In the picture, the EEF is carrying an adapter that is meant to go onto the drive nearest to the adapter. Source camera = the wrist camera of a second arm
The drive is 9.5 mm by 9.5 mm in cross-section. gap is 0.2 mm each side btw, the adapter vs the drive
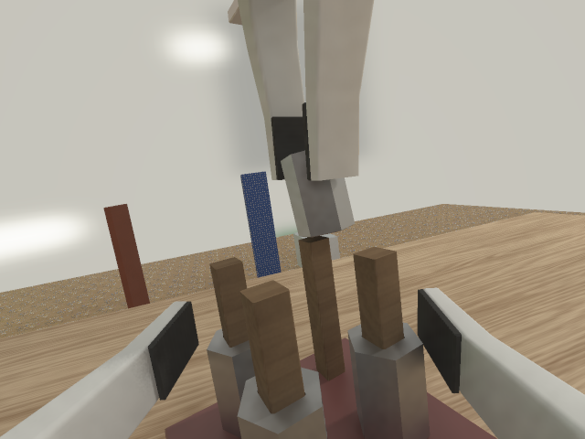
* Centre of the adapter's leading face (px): (326, 230)
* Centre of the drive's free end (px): (313, 238)
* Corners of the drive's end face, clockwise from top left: (297, 240), (316, 235), (329, 237), (310, 243)
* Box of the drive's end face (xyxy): [297, 235, 329, 243]
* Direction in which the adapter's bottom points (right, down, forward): [0.24, 0.97, 0.07]
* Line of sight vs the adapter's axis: 82°
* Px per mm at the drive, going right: 2.4
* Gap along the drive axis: 0.0026 m
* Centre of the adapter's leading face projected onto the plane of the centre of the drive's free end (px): (327, 236)
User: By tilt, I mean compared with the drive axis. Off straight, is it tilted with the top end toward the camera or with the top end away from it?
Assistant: Top away
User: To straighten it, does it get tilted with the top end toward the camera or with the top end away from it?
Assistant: Top toward
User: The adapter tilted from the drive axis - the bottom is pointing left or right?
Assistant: Right
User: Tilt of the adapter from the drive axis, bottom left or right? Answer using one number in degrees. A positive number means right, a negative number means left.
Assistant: 6
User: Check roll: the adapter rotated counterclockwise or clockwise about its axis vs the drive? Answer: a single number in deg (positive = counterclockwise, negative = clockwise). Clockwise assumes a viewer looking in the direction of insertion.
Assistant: 24
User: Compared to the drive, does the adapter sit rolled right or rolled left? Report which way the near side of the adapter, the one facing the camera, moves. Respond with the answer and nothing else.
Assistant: Right
